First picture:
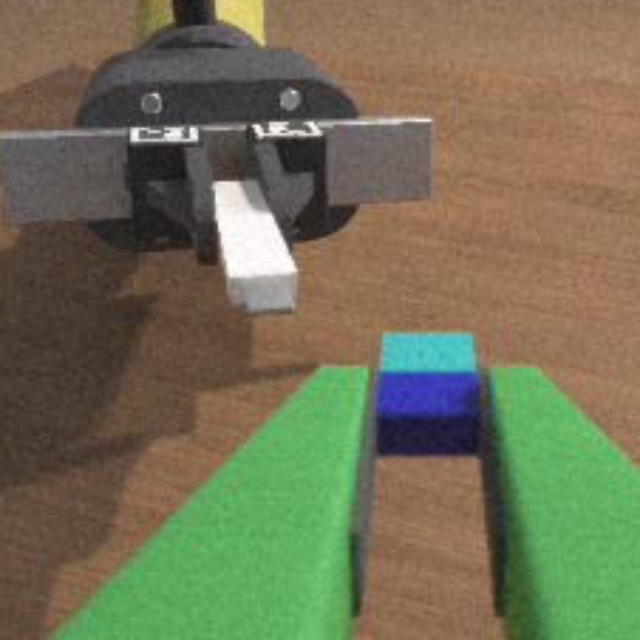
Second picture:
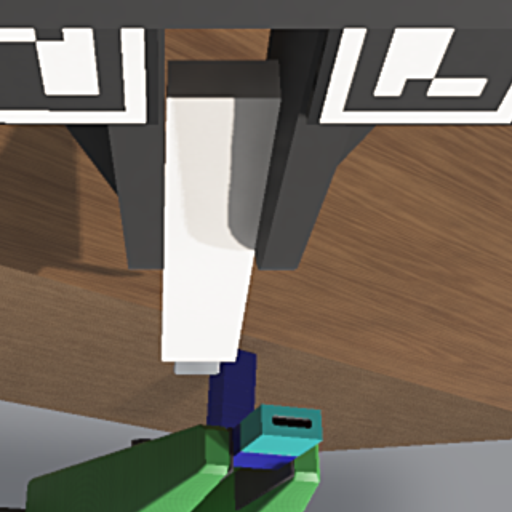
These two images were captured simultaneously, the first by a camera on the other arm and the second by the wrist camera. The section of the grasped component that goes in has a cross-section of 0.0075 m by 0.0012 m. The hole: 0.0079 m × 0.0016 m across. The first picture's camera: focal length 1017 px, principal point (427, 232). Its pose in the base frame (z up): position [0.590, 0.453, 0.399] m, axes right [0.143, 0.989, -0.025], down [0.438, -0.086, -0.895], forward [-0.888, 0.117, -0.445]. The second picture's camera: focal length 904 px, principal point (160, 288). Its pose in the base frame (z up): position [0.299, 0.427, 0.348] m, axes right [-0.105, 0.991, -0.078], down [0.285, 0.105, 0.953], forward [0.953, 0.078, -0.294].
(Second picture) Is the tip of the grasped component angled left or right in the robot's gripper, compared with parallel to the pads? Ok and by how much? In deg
0°
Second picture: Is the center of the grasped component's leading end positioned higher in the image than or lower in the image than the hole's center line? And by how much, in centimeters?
Higher, 0.16 cm
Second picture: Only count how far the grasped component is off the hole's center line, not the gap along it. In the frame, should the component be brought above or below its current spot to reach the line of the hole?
Below
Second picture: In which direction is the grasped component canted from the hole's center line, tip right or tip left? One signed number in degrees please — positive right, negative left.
15
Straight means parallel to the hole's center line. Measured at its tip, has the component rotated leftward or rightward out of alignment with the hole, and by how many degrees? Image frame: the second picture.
Rightward, 15°
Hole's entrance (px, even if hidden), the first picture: (427, 352)
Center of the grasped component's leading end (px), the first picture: (271, 312)
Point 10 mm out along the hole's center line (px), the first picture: (427, 325)
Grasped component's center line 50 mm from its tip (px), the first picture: (243, 223)
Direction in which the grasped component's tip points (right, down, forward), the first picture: [0.25, 0.29, -0.92]
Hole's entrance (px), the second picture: (292, 422)
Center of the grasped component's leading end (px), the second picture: (196, 371)
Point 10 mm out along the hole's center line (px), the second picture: (312, 406)
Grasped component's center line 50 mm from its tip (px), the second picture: (209, 224)
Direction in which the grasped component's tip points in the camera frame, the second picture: [0.00, 0.43, 0.90]
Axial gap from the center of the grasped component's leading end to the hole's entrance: 1.85 cm
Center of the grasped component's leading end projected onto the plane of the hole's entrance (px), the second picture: (167, 404)
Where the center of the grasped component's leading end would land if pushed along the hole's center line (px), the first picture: (252, 360)
